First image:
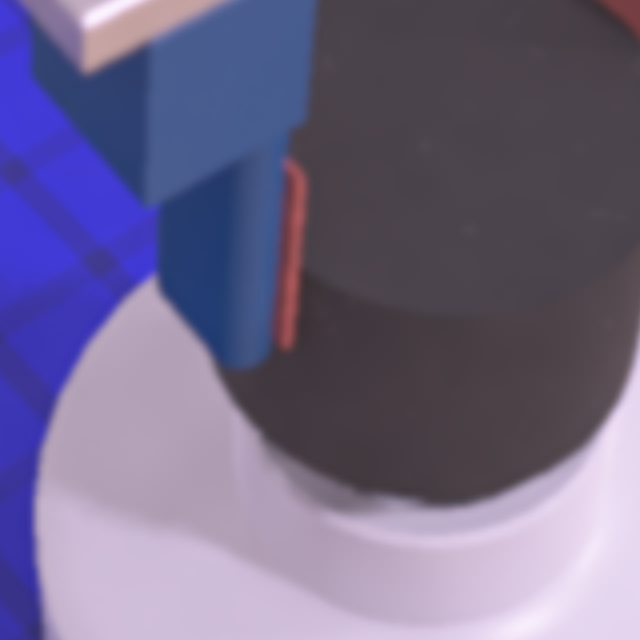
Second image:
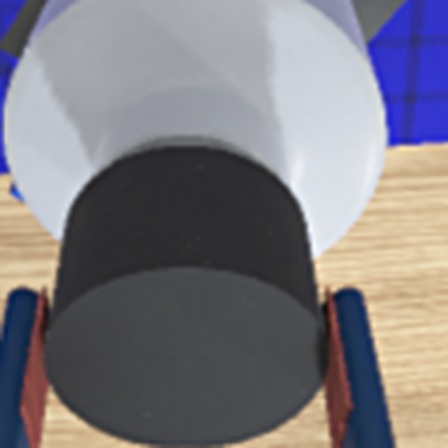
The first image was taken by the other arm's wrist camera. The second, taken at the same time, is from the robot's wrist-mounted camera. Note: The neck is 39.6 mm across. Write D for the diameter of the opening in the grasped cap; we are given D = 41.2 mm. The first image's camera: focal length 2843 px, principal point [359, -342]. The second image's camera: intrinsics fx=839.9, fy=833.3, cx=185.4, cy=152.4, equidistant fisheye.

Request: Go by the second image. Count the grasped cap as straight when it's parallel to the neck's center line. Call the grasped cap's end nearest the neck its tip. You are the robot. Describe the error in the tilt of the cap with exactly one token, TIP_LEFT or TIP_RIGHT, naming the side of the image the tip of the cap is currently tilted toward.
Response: TIP_LEFT

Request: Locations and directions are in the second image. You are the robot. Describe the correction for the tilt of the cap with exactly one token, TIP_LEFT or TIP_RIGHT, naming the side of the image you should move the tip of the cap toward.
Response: TIP_RIGHT

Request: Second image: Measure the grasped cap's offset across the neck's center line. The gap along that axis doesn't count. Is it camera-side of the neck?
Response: Yes.

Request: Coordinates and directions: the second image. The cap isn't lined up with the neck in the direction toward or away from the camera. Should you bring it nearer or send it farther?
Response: Farther

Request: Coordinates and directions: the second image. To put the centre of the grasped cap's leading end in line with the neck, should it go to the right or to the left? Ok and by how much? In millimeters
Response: 0 mm
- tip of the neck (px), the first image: [426, 369]
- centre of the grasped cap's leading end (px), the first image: [420, 308]
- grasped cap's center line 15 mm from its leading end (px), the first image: [432, 216]
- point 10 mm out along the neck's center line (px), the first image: [430, 311]
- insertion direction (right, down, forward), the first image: [-0.02, 0.74, 0.67]
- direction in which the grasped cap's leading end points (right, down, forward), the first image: [-0.07, 0.75, 0.66]
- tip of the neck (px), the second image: [188, 218]
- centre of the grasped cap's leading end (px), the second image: [185, 244]
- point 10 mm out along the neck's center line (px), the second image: [186, 252]
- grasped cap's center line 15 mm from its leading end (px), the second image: [185, 302]
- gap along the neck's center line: 9 mm
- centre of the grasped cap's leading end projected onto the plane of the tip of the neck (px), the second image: [188, 213]
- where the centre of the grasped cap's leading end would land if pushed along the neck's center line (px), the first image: [416, 361]

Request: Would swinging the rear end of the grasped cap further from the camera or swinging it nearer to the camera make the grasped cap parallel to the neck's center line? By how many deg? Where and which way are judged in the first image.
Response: 1 degree nearer
